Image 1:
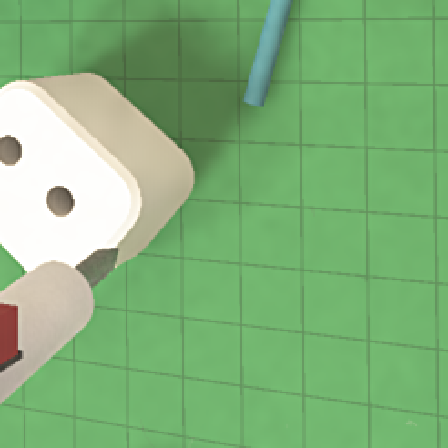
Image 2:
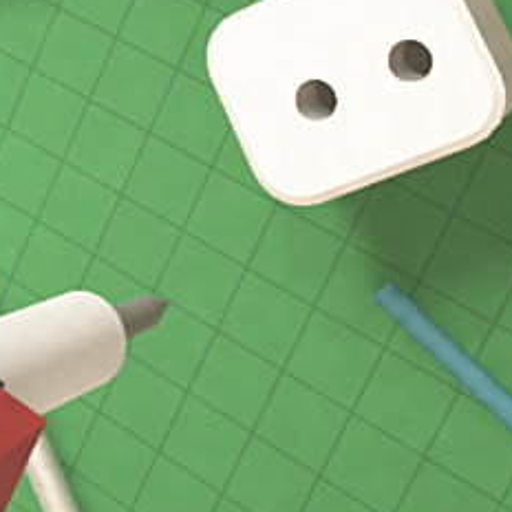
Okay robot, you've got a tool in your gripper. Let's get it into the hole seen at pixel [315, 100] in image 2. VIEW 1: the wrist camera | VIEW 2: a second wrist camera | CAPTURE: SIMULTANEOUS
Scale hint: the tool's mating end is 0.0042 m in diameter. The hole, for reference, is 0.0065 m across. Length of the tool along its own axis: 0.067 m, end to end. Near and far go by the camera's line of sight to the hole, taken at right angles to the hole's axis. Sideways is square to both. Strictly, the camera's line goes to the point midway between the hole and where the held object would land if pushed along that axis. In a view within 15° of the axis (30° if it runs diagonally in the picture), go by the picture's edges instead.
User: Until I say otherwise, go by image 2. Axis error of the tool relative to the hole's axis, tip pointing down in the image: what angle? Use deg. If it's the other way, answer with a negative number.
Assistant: 5
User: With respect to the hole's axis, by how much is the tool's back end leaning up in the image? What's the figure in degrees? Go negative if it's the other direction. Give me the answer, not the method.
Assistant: 5
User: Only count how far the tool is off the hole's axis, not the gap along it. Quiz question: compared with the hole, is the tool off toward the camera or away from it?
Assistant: Away from it
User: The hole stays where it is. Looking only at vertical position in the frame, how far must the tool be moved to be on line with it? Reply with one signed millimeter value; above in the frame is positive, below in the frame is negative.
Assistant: +13.4 mm
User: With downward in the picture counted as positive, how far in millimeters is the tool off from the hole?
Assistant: +13.4 mm
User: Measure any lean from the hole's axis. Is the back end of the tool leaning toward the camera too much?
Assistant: No
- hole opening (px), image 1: (60, 201)
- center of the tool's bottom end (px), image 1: (117, 249)
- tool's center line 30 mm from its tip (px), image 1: (37, 315)
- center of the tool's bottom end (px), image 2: (166, 303)
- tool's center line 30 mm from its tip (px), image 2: (54, 351)
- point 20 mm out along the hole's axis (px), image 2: (282, 114)
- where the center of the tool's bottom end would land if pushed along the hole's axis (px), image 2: (241, 249)
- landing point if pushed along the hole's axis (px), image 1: (185, 213)
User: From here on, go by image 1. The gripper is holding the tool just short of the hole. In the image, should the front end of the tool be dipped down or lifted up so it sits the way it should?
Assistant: down
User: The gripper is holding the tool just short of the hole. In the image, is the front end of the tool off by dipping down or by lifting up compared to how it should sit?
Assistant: up
